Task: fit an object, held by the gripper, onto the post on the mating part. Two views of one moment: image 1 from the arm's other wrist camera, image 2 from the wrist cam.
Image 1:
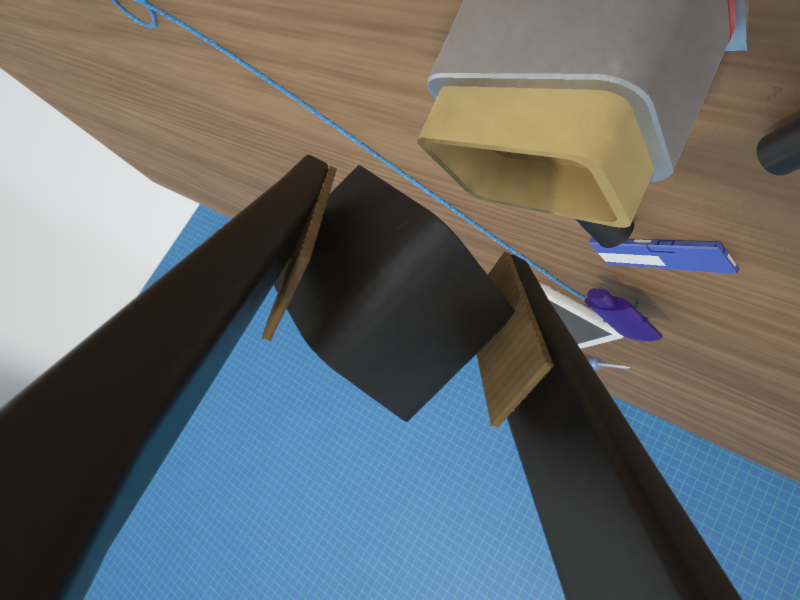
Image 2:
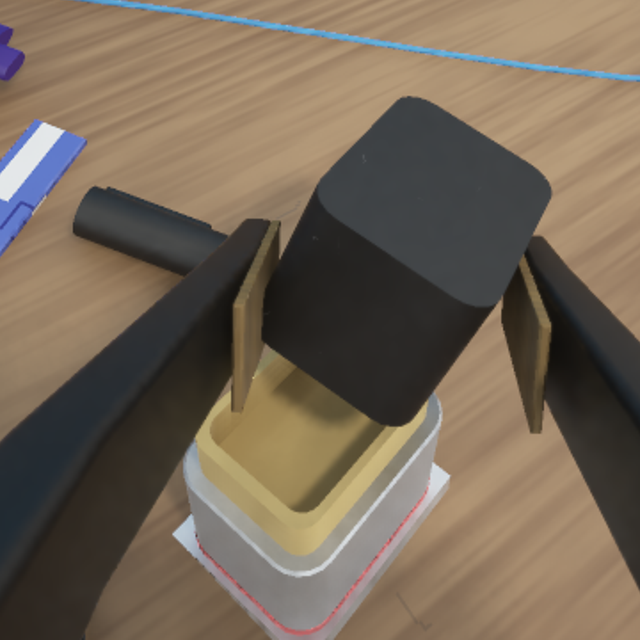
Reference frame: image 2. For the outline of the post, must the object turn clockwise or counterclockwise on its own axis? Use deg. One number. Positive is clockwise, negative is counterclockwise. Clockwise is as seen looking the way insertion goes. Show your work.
Across its leading end, its midline runs from (299, 258) to (446, 358)
Matched to the post, that would run from (308, 250) to (438, 368)
So it's rolled about 12° counterclockwise
Answer: 12
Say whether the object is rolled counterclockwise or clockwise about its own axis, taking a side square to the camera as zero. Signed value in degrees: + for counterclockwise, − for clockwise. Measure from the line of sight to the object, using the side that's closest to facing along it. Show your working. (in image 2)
Across its leading end, its midline runs from (299, 258) to (446, 358)
Square to the camera, that would run from (297, 260) to (447, 356)
So it's rolled about 2° clockwise
Answer: -2
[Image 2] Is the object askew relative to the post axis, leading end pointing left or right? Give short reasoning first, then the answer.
Leading end at (371, 307)
30 mm back along its center line: (439, 196)
If it were straight, that would be at (380, 203)
The difference has a component of 60.4 px right
At about 5.97 px/mm, that's 60.4 / 5.97 = 10.1 mm
Its tail end leans asin(10.1 / 30) = 20° that way, so its leading end points left
Answer: left
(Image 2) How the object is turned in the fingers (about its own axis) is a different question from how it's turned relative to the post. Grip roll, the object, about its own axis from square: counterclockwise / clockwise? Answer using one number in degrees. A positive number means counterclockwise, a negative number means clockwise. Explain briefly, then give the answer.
Across its leading end, its midline runs from (299, 258) to (446, 358)
Square in the fingers, that would run from (288, 279) to (451, 334)
So it's rolled about 22° clockwise
Answer: -22
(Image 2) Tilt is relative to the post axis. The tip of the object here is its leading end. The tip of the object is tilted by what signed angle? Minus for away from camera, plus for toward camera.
+8°
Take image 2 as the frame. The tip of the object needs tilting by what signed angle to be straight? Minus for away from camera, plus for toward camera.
-8°
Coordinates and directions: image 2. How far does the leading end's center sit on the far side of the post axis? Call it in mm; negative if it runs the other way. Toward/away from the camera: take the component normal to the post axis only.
11.8
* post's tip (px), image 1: (520, 182)
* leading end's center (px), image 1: (432, 236)
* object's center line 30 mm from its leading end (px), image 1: (337, 330)
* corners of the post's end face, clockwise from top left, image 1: (409, 135), (596, 157), (635, 230), (473, 198)
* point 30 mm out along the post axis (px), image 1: (461, 315)
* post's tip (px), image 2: (316, 404)
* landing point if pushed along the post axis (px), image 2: (367, 352)
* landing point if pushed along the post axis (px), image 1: (461, 172)
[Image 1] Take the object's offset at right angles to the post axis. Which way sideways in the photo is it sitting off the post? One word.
left
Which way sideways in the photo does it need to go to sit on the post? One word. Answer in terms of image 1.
right
